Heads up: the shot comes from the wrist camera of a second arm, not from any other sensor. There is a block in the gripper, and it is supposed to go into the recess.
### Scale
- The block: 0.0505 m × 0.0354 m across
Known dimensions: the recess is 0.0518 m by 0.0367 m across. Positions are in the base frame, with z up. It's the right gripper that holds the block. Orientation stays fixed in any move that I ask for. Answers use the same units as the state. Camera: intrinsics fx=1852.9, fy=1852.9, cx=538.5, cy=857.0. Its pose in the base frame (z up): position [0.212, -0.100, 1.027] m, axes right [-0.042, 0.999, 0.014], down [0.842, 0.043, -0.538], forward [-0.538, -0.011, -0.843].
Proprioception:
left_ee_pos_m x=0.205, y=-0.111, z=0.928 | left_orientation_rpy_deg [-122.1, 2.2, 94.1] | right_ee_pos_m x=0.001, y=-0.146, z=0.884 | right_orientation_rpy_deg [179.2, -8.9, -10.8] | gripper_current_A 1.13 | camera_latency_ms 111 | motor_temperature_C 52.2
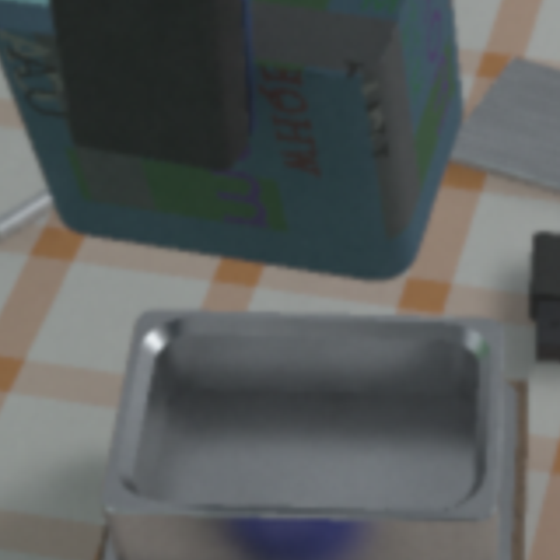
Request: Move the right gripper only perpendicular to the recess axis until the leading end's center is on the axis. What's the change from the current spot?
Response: x=0.004, y=0.003, z=0.000

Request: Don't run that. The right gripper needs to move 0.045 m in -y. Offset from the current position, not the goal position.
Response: x=0.000, y=-0.045, z=0.000
